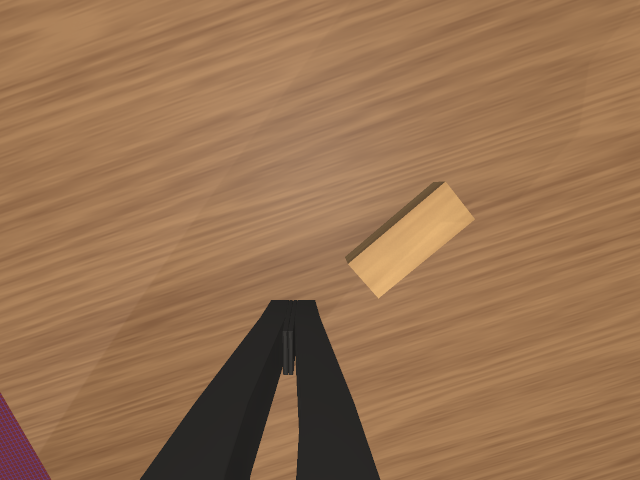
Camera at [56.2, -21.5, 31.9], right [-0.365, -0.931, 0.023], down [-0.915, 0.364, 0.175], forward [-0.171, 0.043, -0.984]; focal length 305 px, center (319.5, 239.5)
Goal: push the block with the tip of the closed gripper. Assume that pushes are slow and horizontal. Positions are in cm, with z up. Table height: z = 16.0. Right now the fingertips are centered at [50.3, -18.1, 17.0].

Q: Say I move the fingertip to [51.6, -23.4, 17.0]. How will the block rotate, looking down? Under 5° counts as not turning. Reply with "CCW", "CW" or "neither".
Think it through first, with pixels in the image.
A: The push goes from [293, 317] to [381, 258].
In the image, it goes mostly right.
The center of mass is at [406, 239].
The push's line passes through the center of mass.
Pushing right, through the center of mass, slides it with almost no turn.
Answer: neither

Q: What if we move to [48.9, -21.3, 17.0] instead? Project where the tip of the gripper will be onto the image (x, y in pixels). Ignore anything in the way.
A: [359, 318]

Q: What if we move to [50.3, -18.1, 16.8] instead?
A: [293, 316]

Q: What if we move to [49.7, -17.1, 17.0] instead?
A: [279, 333]
